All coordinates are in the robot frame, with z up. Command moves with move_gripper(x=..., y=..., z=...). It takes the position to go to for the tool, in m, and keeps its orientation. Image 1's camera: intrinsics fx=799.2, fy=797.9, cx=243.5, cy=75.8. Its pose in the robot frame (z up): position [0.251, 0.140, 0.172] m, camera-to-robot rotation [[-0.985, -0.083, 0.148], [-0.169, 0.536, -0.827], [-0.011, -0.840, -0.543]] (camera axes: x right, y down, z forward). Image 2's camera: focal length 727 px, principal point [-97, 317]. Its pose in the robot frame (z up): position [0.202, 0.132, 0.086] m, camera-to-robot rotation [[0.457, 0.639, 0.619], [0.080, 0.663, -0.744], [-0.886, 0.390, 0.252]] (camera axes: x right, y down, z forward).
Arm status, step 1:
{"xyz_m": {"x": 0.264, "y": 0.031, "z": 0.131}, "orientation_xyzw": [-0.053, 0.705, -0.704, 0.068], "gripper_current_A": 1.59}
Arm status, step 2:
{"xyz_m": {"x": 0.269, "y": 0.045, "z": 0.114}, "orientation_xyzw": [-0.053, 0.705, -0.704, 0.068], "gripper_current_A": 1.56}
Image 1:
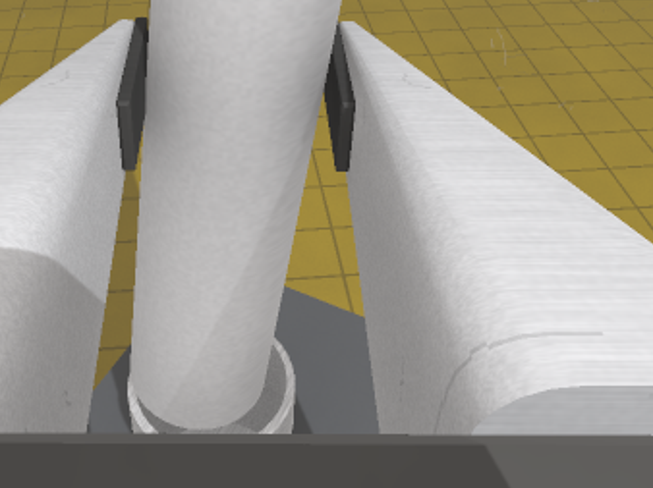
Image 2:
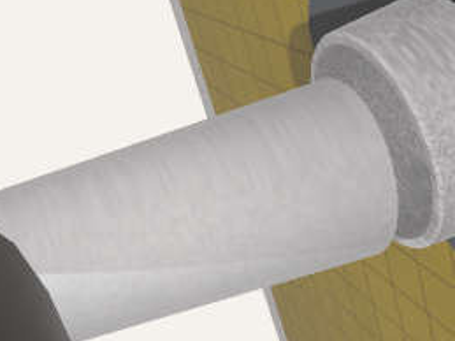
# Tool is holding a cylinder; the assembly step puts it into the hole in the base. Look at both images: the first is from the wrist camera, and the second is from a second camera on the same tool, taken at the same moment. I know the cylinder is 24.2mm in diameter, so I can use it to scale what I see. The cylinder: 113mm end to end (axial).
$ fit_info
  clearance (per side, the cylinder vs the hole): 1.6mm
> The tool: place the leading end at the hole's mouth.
move_gripper(x=0.267, y=0.045, z=0.111)

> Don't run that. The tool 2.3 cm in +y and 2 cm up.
move_gripper(x=0.269, y=0.068, z=0.134)
